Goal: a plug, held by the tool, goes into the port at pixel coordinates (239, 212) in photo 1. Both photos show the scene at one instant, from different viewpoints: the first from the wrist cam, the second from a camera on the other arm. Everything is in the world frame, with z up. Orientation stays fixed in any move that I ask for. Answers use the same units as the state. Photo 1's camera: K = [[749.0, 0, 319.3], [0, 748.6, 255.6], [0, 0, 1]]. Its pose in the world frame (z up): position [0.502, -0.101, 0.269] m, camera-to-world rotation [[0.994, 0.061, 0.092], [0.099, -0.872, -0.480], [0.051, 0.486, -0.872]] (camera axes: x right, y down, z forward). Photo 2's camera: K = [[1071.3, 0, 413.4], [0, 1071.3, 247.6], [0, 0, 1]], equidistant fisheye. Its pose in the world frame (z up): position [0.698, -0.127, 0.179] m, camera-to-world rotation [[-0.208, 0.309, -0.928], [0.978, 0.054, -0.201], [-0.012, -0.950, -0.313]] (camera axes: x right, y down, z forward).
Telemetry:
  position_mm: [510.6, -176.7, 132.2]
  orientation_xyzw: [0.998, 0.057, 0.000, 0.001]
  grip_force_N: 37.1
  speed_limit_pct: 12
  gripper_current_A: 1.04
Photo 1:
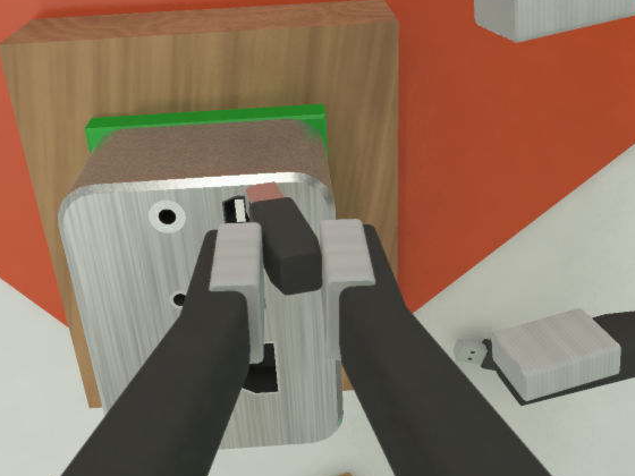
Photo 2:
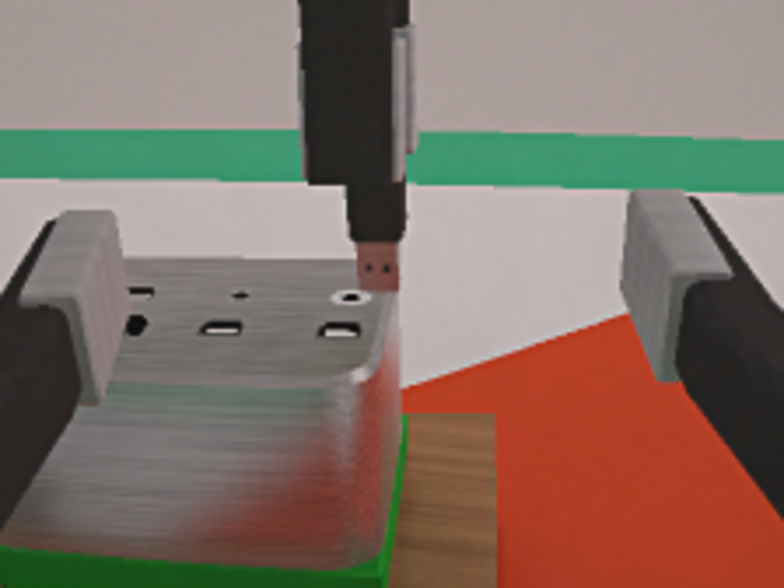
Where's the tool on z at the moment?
132.2 mm

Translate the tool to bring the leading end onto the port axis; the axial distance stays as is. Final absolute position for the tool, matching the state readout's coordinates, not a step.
[505.7, -187.0, 132.2]

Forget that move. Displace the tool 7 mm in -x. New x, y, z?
[503.6, -176.7, 132.2]
